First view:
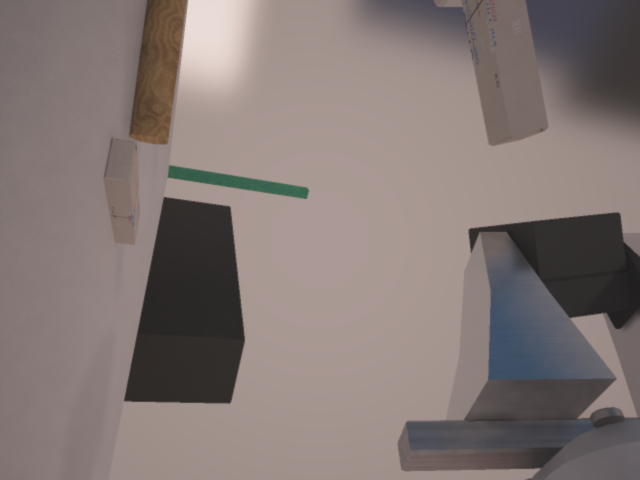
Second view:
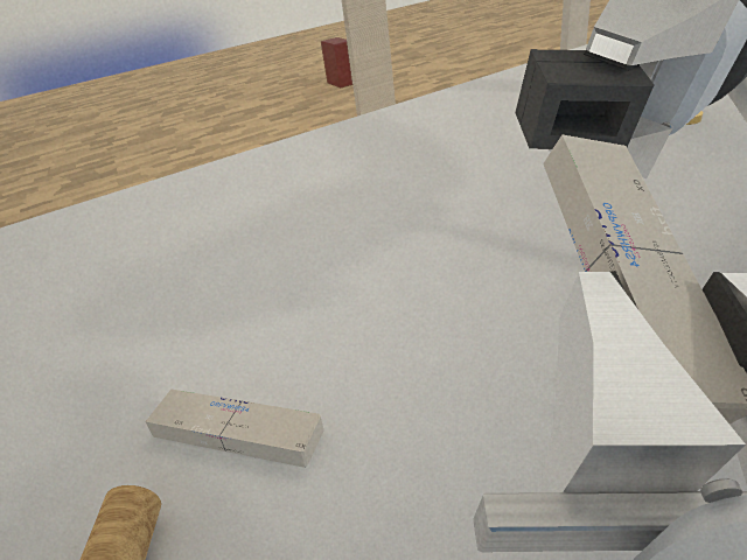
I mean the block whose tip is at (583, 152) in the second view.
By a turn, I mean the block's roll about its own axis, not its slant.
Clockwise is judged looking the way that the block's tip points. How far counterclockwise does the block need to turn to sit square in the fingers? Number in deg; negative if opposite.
13
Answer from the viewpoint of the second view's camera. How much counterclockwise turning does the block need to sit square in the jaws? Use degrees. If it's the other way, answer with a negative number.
13
